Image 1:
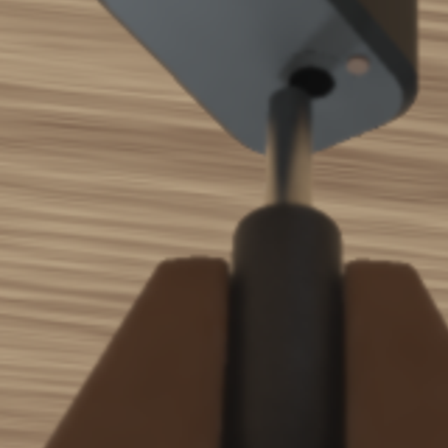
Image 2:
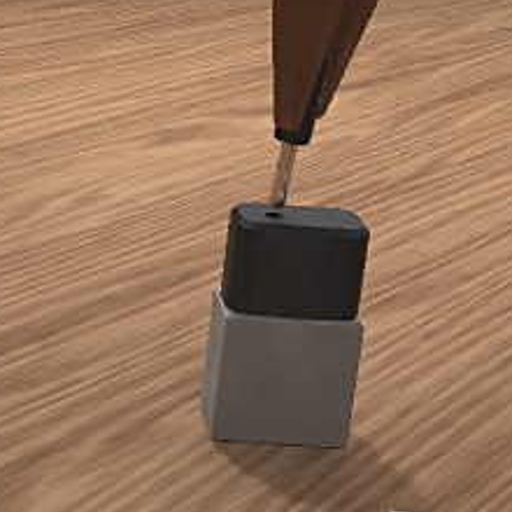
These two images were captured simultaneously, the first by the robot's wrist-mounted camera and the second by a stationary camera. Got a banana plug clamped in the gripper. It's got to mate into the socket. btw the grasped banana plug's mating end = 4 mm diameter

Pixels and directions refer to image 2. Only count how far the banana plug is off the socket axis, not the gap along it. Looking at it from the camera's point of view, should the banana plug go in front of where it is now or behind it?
front

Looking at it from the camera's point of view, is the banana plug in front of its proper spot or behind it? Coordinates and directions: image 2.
behind

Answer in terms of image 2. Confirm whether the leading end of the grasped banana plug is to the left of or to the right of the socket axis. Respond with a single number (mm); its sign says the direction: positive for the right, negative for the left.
0.2

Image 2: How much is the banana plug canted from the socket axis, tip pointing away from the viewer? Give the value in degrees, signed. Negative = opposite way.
5

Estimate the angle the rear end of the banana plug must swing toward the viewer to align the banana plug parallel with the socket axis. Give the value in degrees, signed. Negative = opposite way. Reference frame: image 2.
-5

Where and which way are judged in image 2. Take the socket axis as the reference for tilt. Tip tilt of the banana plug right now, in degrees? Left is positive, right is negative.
+5°

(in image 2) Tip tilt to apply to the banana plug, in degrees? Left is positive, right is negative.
-5°
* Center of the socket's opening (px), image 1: x=311, y=82
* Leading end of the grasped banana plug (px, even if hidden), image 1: x=290, y=99
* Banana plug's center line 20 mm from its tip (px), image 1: x=287, y=260
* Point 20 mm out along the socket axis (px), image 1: x=301, y=259
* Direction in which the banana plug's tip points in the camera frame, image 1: [0.00, -0.55, 0.83]
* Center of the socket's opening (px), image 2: x=273, y=215
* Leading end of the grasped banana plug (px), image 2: x=275, y=206
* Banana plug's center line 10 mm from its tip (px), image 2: x=284, y=169
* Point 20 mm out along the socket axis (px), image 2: x=284, y=136
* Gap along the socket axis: 1.7 mm
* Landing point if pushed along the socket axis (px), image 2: x=274, y=213
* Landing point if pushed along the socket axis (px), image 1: x=291, y=86
